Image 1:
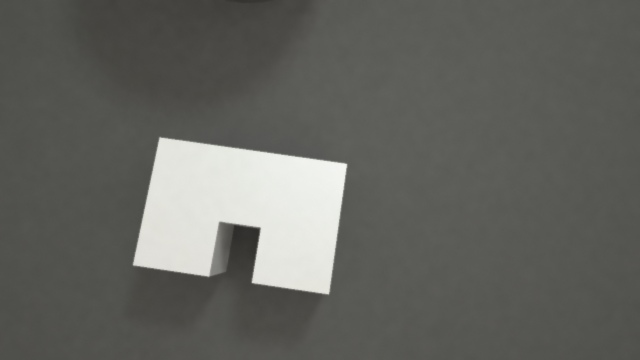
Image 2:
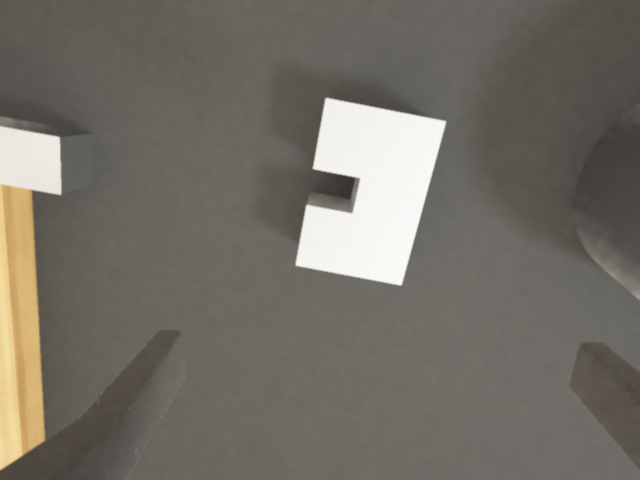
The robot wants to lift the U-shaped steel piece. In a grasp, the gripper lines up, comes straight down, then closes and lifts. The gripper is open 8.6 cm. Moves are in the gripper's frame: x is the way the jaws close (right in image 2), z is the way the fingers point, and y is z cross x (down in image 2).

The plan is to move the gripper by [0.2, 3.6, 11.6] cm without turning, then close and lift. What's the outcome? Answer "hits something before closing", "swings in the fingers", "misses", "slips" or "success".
misses
